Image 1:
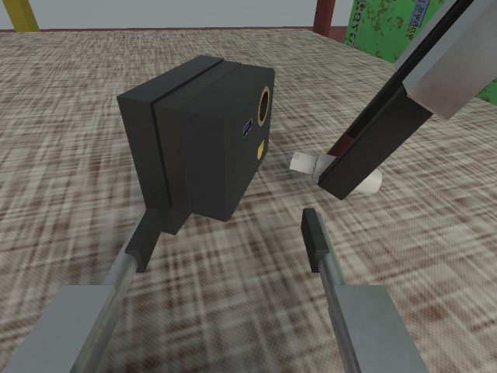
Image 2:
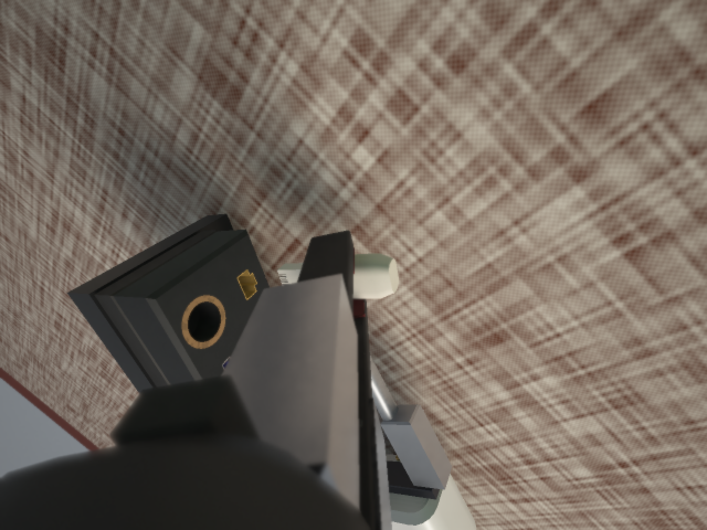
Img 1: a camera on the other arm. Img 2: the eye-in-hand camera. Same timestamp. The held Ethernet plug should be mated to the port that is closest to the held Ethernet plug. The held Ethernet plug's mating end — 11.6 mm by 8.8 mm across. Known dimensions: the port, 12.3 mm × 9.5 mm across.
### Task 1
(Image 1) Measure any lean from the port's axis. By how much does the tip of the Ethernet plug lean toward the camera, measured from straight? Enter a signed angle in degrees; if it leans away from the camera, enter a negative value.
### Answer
1.6°
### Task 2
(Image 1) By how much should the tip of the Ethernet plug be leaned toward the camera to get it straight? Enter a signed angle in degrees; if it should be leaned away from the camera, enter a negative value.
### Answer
-1.6°
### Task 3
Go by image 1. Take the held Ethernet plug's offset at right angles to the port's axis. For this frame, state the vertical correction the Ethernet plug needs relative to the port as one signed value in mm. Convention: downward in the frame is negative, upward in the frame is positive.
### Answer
+2 mm
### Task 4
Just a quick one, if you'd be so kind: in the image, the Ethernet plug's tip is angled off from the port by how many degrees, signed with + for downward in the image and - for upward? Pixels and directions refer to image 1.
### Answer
-2.6°
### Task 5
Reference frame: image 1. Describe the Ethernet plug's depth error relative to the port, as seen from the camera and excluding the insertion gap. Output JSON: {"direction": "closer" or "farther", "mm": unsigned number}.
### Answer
{"direction": "farther", "mm": 4}
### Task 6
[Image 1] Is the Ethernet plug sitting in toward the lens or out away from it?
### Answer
out
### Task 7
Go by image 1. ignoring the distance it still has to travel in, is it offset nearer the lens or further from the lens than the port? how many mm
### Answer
further from the lens, 4 mm
